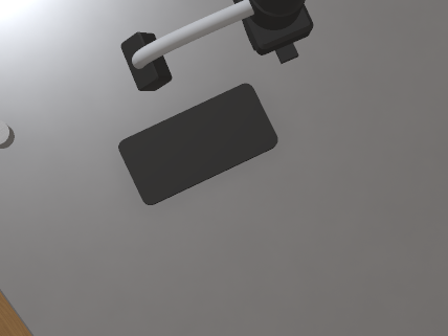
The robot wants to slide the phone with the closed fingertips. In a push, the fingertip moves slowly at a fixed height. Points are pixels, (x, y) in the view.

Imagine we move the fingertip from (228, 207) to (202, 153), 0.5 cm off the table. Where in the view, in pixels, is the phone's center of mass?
(198, 144)

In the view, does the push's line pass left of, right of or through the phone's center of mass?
Through it

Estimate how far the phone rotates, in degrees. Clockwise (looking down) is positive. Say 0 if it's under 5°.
0
